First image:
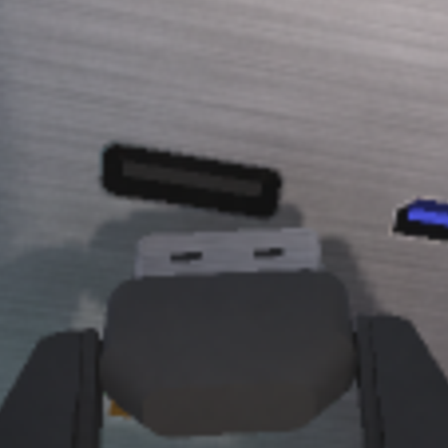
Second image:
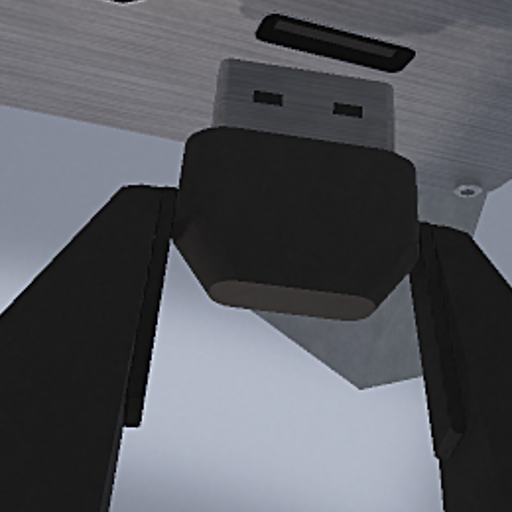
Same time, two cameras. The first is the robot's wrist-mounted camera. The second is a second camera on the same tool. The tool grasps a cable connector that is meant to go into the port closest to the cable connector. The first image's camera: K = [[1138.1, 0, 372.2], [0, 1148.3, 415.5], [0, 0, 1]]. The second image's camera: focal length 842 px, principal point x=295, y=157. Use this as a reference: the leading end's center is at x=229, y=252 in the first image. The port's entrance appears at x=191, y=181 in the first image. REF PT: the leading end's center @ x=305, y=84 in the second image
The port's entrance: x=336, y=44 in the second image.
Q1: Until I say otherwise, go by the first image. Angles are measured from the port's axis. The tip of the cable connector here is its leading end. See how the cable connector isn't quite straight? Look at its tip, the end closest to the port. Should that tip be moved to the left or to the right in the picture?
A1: Right
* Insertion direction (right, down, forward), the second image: [0.04, -0.89, 0.46]
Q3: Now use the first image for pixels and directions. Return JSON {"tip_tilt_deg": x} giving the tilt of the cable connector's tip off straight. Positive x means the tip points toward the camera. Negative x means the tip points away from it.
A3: {"tip_tilt_deg": 6}
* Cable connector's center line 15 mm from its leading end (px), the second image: x=298, y=191
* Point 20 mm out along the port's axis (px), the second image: x=333, y=182
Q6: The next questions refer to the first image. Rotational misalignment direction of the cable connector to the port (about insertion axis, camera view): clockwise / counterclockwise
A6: counterclockwise
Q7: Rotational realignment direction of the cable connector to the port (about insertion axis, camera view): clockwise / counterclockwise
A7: clockwise
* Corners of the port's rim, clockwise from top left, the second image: x=267, y=10, x=420, y=50, x=398, y=74, x=251, y=38
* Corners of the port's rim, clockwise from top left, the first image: x=104, y=142, x=283, y=171, x=275, y=219, x=101, y=192
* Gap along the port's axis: 9.8 mm
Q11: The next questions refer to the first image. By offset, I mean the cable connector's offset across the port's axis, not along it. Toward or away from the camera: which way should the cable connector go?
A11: Toward the camera
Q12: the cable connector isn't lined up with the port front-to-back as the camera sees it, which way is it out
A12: back, away from the camera
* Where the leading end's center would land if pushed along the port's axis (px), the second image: x=307, y=18
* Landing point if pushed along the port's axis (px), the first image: x=233, y=217
